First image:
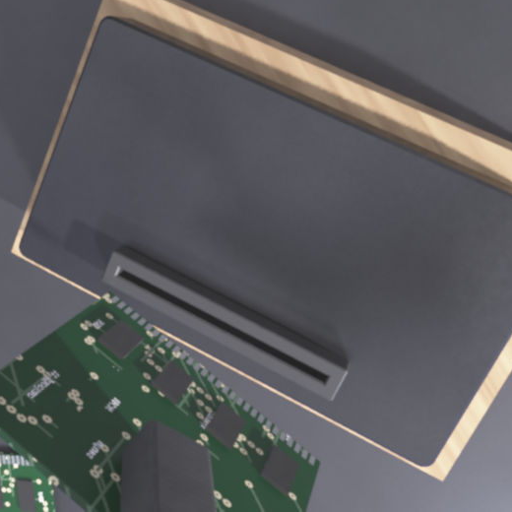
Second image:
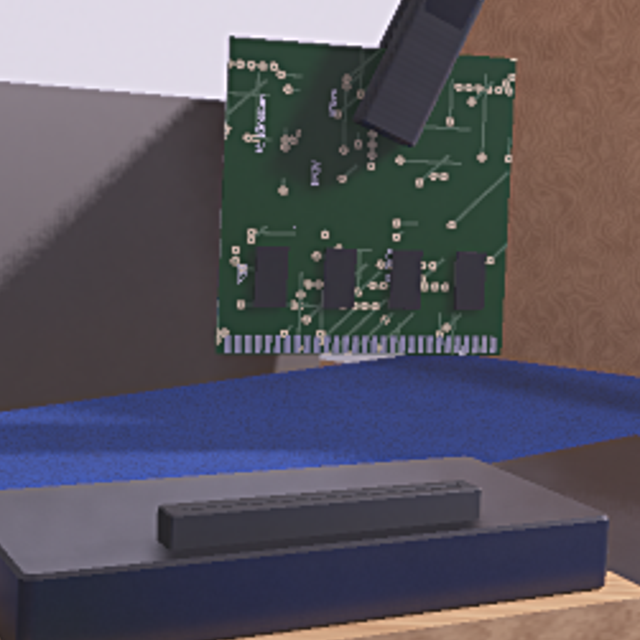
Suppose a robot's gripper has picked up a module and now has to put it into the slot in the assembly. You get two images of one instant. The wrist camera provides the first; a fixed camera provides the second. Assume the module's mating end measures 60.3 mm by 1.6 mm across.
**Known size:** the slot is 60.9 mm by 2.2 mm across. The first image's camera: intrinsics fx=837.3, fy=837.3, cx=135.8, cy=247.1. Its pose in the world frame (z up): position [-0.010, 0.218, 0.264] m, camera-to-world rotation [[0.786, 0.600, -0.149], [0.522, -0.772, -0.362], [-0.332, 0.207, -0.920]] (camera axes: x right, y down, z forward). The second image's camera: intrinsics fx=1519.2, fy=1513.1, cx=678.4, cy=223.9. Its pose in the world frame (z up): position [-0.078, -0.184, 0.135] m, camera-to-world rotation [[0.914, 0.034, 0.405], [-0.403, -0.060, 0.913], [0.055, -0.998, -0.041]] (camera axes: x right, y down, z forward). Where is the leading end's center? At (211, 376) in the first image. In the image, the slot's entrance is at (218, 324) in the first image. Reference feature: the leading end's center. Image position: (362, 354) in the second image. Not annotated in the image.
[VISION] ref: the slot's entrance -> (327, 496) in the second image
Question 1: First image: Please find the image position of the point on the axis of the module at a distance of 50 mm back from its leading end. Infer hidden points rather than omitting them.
(138, 478)
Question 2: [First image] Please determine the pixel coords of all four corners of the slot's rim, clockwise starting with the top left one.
(120, 268), (326, 375), (322, 382), (117, 276)
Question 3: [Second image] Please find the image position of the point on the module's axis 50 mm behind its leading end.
(374, 119)
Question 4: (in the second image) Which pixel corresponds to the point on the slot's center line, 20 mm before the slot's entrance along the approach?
(332, 402)
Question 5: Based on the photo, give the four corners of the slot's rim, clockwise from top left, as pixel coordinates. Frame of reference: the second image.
(182, 506), (454, 484), (458, 486), (186, 509)
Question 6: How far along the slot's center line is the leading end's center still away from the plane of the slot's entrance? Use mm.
30.0 mm
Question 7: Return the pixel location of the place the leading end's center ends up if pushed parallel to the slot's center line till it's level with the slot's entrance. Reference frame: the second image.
(356, 493)
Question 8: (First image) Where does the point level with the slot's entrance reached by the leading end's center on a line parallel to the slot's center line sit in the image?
(240, 336)
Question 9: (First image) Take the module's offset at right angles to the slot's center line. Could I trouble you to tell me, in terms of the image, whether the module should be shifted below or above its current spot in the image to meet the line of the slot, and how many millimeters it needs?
Above, 2.7 mm
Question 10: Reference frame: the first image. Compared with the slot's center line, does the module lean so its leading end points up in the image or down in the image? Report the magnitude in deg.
0°
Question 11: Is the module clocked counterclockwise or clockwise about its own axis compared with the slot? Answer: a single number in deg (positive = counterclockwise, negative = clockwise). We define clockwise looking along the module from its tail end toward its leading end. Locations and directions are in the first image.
-12
